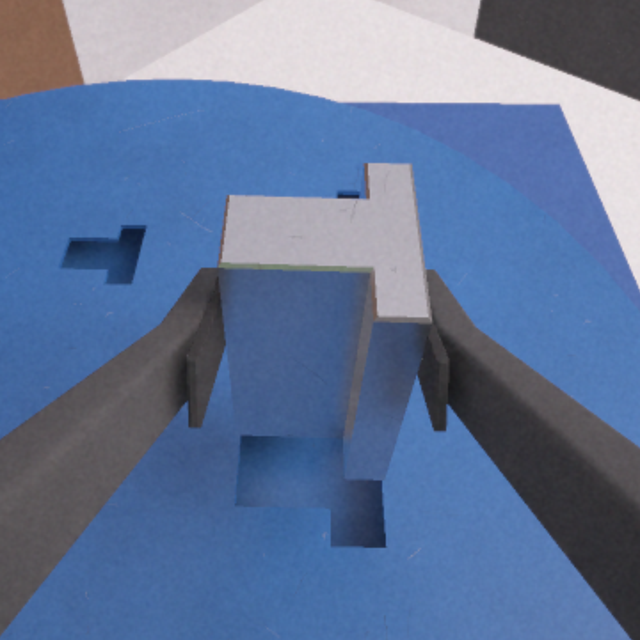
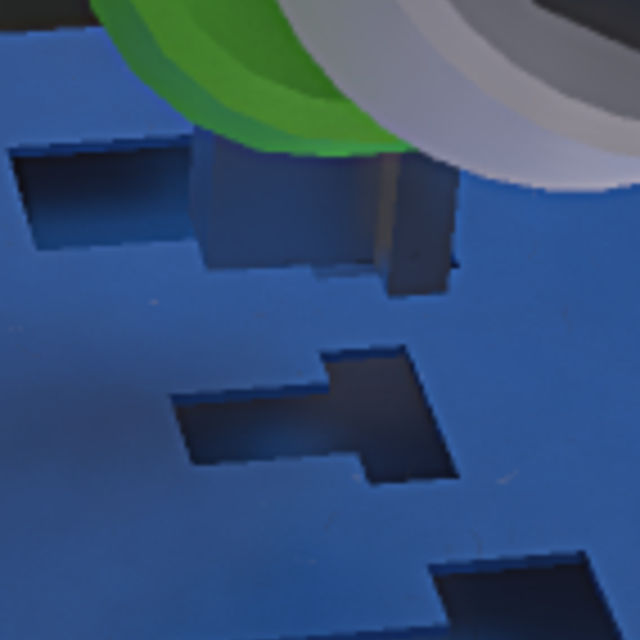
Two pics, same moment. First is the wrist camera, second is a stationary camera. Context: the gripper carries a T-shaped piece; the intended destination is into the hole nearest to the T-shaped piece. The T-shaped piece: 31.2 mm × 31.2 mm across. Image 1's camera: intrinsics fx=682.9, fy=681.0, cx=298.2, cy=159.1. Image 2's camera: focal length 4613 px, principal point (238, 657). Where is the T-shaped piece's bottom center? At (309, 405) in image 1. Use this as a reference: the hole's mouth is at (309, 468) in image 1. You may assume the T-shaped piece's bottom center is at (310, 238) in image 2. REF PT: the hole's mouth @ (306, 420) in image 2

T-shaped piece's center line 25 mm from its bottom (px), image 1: (313, 350)
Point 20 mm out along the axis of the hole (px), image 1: (309, 429)
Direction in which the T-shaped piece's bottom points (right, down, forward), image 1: [-0.02, 0.70, 0.72]
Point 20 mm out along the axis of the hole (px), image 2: (310, 296)
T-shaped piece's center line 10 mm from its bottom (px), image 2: (315, 176)
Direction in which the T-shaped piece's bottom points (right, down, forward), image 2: [-0.06, 0.78, 0.62]
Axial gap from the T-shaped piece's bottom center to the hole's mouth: 28.2 mm
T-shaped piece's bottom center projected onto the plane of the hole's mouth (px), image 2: (304, 414)
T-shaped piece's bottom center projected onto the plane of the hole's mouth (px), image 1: (309, 462)
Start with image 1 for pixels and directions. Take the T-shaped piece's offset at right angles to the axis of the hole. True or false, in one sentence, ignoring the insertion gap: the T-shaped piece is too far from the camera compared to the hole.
True, it is too far from the camera.
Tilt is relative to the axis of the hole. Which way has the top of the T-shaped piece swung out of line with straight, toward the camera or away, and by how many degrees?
Toward the camera, 4°
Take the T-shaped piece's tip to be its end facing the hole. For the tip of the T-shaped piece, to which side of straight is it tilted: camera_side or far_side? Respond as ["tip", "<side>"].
["tip", "far_side"]
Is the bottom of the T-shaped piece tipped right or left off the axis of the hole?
Left
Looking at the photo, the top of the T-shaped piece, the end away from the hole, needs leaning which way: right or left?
left
